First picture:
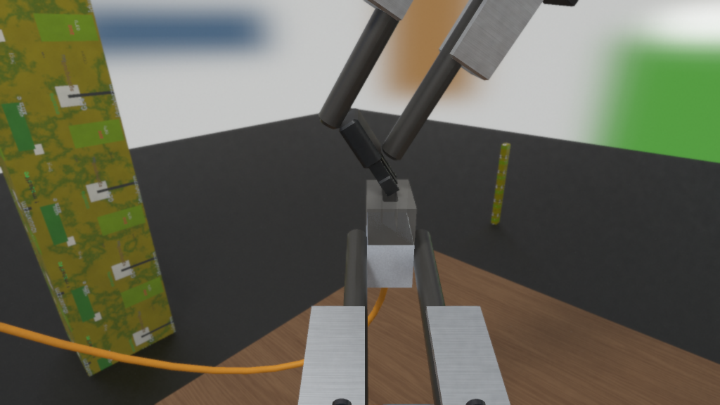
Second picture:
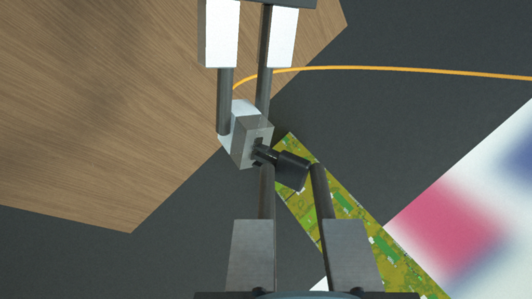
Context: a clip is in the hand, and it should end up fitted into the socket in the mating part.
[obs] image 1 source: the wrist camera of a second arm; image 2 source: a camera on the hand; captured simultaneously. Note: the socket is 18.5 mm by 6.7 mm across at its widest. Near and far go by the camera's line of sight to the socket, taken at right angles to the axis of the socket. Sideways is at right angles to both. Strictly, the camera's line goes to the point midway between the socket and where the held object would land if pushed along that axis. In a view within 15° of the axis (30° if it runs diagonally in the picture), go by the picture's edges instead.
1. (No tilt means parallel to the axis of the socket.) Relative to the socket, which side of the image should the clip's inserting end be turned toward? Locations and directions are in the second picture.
Right

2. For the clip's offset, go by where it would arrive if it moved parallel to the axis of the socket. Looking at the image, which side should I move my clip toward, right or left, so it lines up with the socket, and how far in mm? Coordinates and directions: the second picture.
Right, 3 mm

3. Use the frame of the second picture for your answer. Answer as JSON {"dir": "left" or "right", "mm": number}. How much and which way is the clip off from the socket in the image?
{"dir": "left", "mm": 3}

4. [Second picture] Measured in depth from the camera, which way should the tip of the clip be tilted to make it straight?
Away from the camera

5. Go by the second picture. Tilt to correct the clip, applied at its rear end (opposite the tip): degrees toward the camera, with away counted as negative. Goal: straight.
20°

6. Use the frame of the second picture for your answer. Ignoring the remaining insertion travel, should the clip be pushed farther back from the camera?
No.

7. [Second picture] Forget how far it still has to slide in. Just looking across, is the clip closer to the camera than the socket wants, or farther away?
farther away

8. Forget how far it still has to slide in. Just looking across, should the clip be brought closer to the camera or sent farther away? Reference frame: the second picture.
closer

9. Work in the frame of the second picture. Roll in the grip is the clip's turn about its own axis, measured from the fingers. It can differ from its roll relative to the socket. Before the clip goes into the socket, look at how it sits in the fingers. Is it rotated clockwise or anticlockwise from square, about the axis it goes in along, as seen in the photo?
It's rotated clockwise from square.

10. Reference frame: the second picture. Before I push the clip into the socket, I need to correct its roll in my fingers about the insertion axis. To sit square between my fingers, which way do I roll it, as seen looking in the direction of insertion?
Counterclockwise
